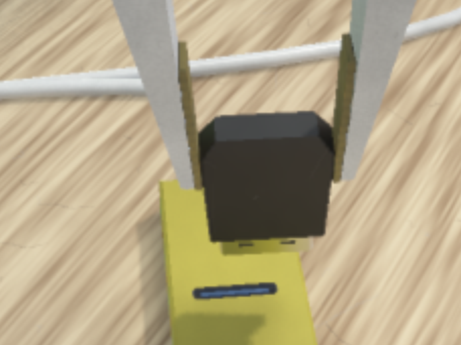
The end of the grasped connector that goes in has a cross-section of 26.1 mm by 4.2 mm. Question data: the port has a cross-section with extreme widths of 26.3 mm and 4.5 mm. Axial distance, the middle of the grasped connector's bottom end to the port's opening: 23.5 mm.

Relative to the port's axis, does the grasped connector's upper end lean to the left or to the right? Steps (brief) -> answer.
Leading end at (266, 247)
50 mm back along its center line: (266, 134)
If it were straight, that would be at (287, 121)
The difference has a component of 19.3 px to the left
At about 4.47 px/mm, that's 19.3 / 4.47 = 4.3 mm
Its upper end leans asin(4.3 / 50) = 5° that way, so its leading end points to the right
Final answer: Left
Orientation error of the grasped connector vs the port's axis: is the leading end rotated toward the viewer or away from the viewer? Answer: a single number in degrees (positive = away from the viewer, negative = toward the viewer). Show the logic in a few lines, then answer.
If it were straight, the grasped connector would be seen about 35° from end-on
It's seen about 30° from end-on
Its upper end leans 35 - 30 = 5° toward the viewer, so its leading end points away from the viewer
Final answer: 5
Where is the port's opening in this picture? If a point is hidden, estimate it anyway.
(235, 290)
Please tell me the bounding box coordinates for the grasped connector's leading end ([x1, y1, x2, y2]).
[219, 239, 312, 255]
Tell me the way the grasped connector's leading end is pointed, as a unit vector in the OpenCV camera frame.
[0.05, 0.42, 0.91]
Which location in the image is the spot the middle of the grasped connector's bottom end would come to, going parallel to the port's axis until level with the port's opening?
(258, 291)
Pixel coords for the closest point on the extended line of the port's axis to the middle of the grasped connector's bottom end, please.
(240, 247)
